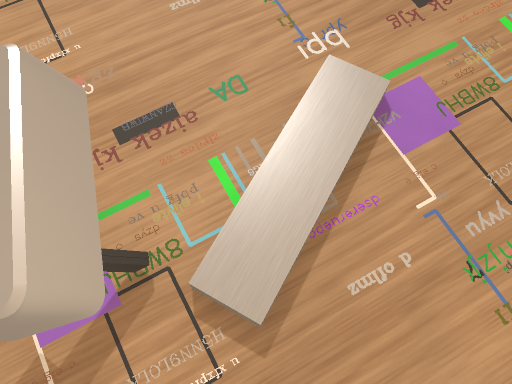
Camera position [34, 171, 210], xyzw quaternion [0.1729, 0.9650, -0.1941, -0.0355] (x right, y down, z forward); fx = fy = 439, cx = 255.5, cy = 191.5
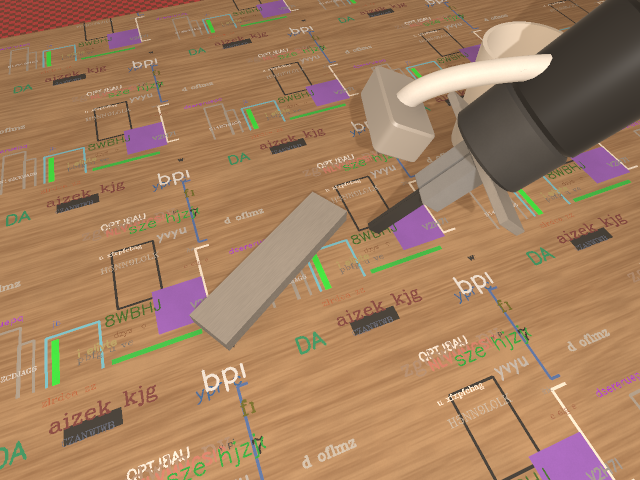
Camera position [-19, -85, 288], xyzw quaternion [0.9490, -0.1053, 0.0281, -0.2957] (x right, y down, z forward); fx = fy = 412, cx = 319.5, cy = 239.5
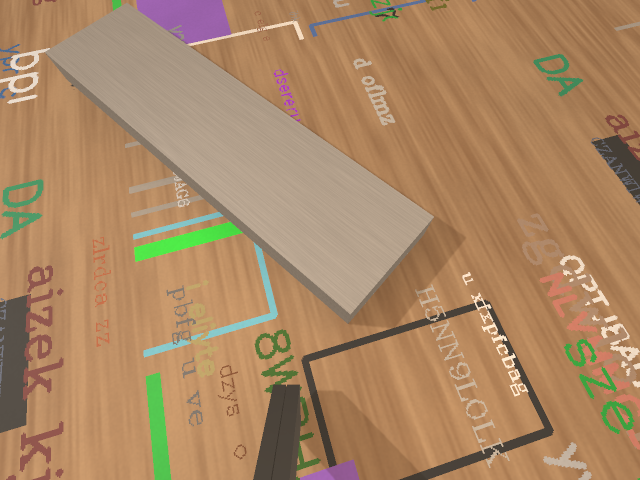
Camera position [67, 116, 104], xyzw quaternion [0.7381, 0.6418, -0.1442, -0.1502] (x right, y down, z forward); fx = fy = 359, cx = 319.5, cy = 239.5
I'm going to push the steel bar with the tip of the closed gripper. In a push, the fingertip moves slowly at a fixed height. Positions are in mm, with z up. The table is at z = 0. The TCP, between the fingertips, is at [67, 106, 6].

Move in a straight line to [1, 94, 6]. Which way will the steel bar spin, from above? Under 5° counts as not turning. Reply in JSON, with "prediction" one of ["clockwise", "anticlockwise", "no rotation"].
{"prediction": "anticlockwise"}

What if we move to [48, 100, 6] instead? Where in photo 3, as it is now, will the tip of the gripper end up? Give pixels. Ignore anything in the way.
[258, 328]

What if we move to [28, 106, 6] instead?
[274, 257]
